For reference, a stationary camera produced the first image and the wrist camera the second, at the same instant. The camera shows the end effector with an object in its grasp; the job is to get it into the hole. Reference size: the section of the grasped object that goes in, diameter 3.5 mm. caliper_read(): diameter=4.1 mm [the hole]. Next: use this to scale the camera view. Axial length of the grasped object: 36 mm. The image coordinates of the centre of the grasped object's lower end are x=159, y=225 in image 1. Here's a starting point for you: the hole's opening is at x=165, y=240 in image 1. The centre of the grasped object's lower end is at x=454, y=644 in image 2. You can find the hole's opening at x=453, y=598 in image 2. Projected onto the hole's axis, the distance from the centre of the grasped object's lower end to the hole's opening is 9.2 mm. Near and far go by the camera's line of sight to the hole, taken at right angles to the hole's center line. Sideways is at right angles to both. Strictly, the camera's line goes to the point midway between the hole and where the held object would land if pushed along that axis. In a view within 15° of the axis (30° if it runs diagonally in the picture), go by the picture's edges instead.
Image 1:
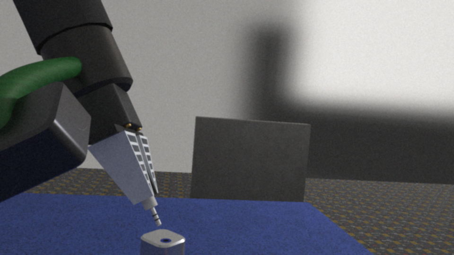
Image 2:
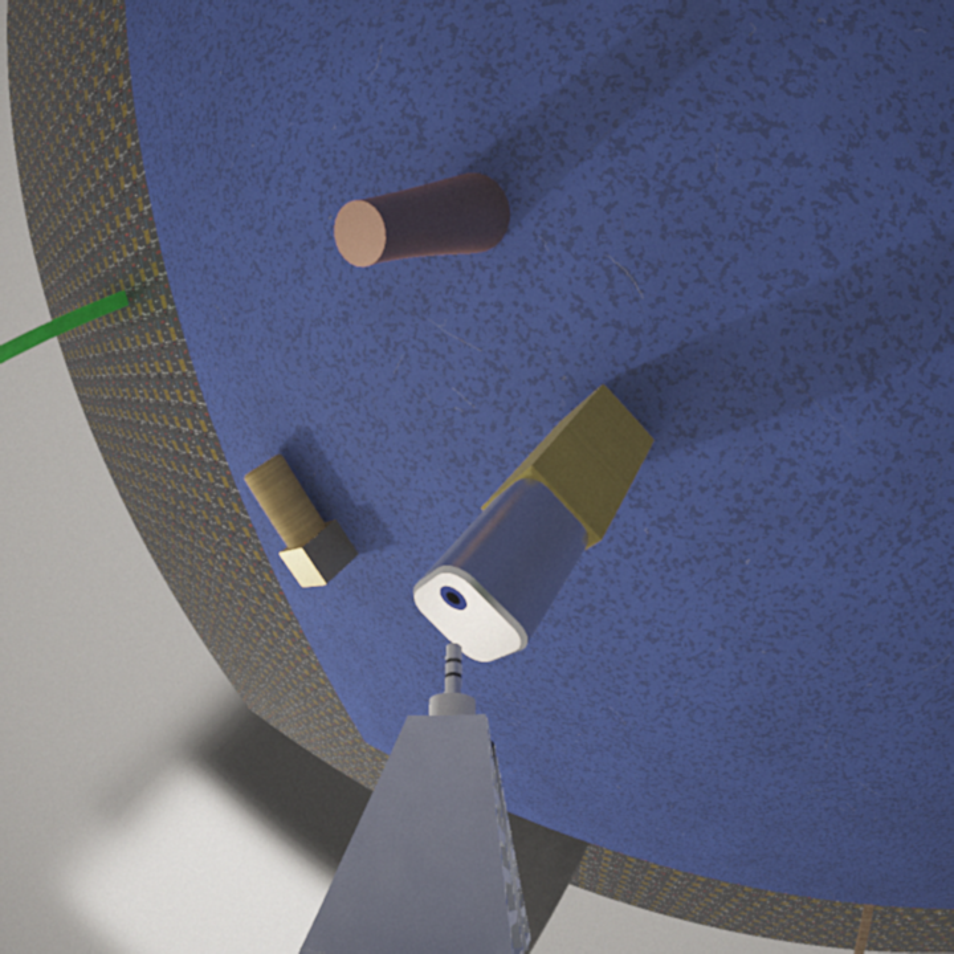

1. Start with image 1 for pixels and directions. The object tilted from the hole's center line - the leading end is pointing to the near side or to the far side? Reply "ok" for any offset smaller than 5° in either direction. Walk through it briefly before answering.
If it were straight, the object would be seen about 70° from end-on
It's seen about 84° from end-on
Its rear end leans 84 - 70 = 14° to the far side, so its leading end points to the near side
Final answer: near side

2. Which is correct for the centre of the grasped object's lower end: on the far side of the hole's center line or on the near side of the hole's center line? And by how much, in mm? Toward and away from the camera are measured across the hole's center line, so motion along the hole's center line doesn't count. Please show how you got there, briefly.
Image 1: leading end at x=159, y=225, hole at x=165, y=240
Image 2: leading end at x=454, y=644, hole at x=453, y=598
Let g be the gap along the axis, d the offset away from image 1's camera, and s the offset to the right in image 1
s ≈ -5.2 mm
In image 1 it looks 10.3 mm out along the axis: 0.92 g + 0.39 d = 10.3
In image 2 it looks 6.9 mm across the axis (right is positive): 0.59 d - 0.81 s = 6.9
Solving: g = 9.3 mm, d = 4.6 mm
Final answer: far side, 4.6 mm

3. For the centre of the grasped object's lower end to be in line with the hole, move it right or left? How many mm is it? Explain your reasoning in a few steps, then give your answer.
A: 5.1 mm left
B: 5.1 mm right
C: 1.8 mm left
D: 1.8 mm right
Leading end at x=159, y=225, hole at x=165, y=240
Gap along the axis ≈ 9.2 mm
Pushed straight in, it lands at x=158, y=237
Its miss has a component of 7.3 px left
Scale that way ≈ 1.42 px/mm
Offset = 7.3 / 1.42 = 5.1 mm
Final answer: B

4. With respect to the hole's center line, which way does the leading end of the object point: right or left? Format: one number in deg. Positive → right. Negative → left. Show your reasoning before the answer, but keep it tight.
Leading end at x=159, y=225
20 mm back along its center line: x=148, y=199
If it were straight, that would be at x=161, y=198
The difference has a component of 13.2 px left
At about 1.42 px/mm, that's 13.2 / 1.42 = 9.3 mm
Its rear end leans asin(9.3 / 20) = 28° that way, so its leading end points right
Final answer: +28
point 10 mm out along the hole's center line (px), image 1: x=166, y=226
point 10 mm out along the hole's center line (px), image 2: x=429, y=626
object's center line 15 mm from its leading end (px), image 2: x=452, y=705
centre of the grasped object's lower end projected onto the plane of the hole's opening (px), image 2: x=475, y=618

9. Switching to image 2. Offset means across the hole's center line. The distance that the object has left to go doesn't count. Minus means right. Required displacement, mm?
6.9 mm

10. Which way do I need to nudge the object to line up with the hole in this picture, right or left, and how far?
Left, 6.9 mm
